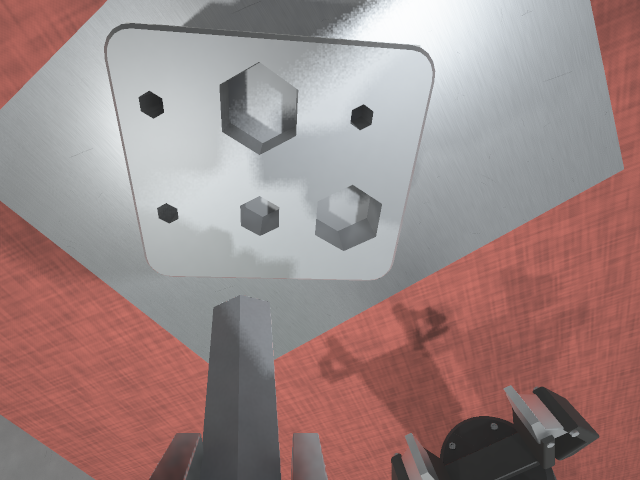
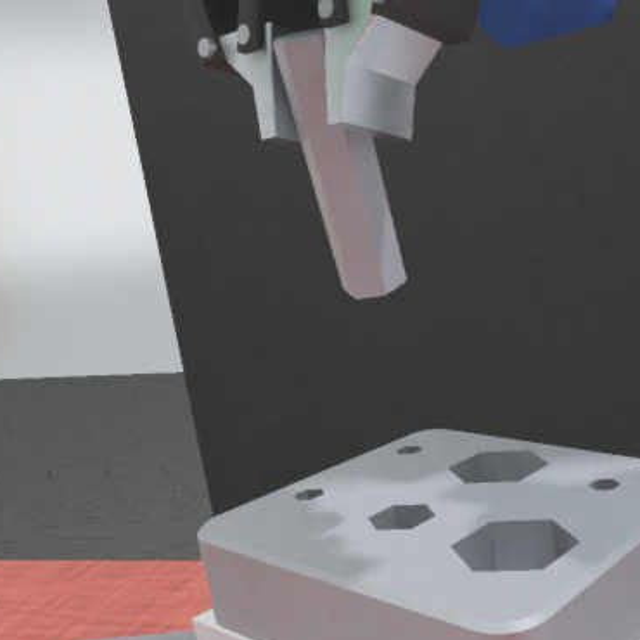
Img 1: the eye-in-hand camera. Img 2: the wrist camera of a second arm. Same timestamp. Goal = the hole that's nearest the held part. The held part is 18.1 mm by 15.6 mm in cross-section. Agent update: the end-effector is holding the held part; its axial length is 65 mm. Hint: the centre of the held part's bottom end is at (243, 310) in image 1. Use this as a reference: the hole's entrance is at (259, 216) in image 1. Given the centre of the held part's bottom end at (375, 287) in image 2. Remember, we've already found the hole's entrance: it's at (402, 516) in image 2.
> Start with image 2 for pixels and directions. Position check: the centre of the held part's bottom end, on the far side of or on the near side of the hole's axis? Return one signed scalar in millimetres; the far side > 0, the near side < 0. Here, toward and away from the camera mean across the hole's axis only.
1.2
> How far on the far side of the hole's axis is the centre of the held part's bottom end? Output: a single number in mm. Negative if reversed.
1.2
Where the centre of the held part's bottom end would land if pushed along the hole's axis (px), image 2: (405, 514)
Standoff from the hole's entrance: 68.5 mm
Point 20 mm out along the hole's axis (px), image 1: (256, 236)
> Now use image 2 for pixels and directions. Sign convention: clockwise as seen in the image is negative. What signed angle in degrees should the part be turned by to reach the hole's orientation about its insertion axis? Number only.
-3
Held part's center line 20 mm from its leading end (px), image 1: (243, 378)
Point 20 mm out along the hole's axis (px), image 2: (393, 453)
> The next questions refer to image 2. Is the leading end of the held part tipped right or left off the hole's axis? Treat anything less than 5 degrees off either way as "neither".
Right
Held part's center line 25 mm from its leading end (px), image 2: (352, 199)
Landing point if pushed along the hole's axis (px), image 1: (259, 213)
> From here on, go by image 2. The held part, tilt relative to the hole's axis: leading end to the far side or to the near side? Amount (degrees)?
14 degrees to the far side
